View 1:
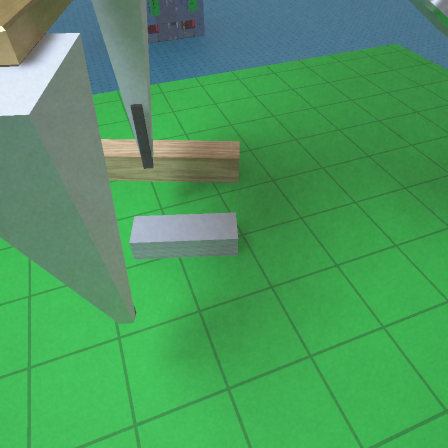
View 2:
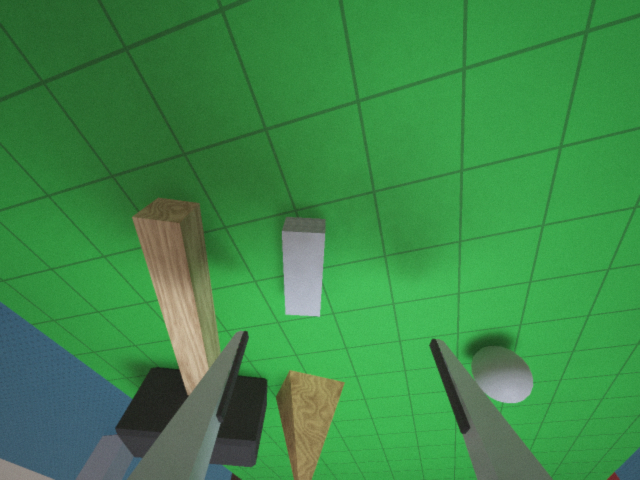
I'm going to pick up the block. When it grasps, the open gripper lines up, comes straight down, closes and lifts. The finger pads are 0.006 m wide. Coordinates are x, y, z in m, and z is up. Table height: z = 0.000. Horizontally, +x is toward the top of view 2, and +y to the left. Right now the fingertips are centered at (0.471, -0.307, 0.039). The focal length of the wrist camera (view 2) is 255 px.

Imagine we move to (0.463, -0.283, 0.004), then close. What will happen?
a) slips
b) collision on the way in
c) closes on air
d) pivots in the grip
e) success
e
